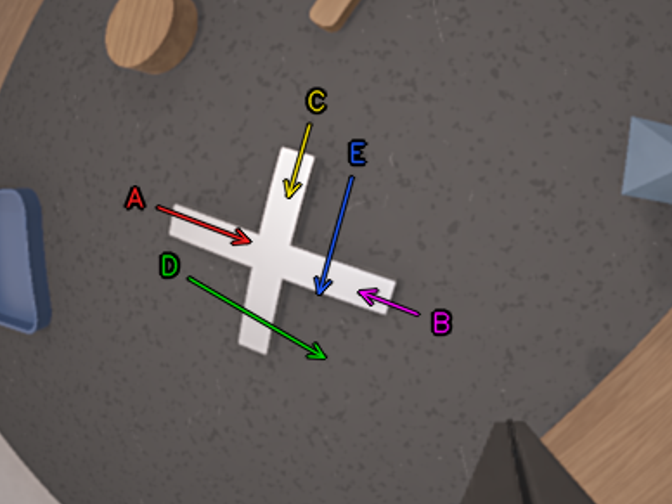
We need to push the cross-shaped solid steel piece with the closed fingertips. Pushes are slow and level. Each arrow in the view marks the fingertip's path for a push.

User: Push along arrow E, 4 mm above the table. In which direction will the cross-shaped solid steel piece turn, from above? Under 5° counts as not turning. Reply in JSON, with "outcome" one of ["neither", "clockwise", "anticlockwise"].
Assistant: {"outcome": "clockwise"}
